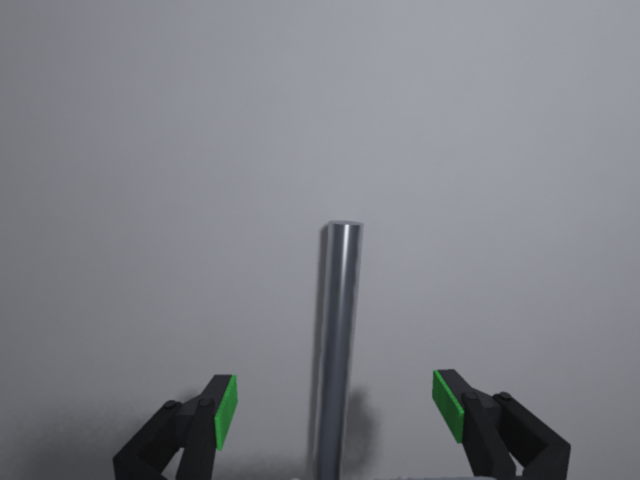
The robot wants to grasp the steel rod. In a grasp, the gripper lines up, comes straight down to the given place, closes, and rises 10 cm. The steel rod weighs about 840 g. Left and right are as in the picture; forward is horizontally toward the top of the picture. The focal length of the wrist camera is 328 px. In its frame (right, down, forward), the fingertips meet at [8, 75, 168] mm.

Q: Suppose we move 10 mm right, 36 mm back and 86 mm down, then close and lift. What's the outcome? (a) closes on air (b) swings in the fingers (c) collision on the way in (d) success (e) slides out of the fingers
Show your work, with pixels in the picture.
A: Open fingertips: [276, 361] and [403, 358]
Their height above the table: 9 mm
Way in: clear.
The fingers overlap it by 16 mm from their tips.
Width at the pads: 25 mm
Once gripped, the pads press on it head-on.
Weight: about 840 g
Center of mass: [336, 356], 5 mm horizontally from the middle of where it's gripped
The pads can hold that.
Answer: d

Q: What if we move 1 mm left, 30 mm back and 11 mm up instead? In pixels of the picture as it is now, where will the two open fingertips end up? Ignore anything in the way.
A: [232, 457] and [434, 451]

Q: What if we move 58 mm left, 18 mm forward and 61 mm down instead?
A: [170, 310] and [317, 307]

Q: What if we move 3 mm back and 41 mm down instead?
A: [252, 352] and [408, 349]

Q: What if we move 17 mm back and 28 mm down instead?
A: [249, 384] and [413, 380]
